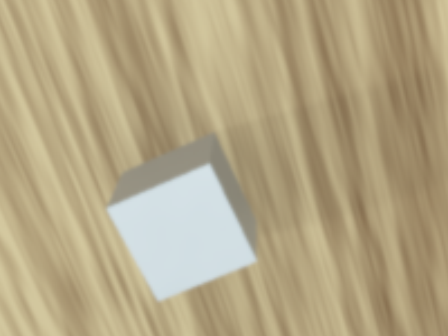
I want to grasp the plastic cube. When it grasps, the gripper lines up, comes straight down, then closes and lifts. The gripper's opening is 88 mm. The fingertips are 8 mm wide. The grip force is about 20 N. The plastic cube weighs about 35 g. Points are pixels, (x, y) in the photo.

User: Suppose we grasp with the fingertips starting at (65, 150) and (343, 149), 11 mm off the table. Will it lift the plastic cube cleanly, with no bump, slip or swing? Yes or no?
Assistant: No
